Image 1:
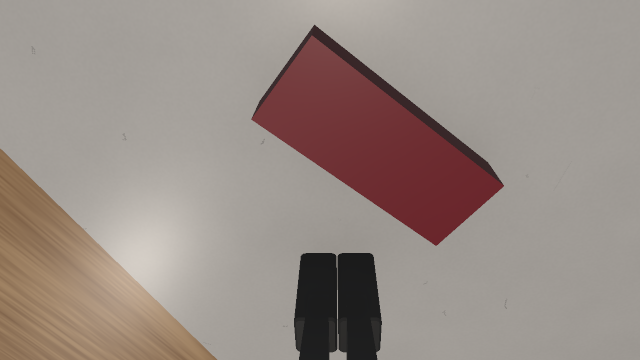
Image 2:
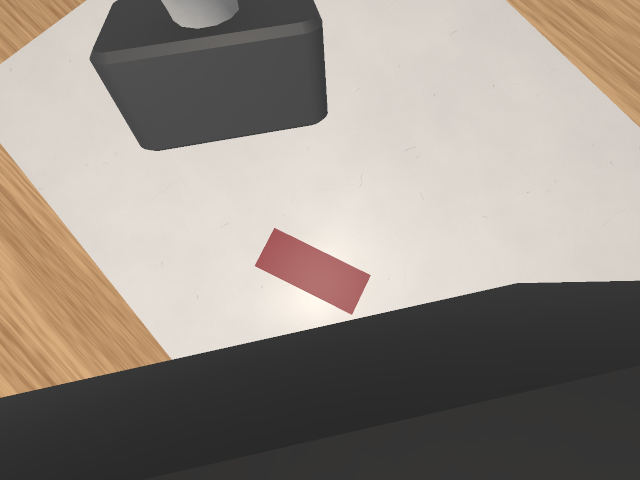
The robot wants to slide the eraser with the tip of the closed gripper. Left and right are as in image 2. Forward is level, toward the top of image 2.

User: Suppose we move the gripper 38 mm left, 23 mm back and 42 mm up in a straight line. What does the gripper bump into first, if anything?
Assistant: Nothing
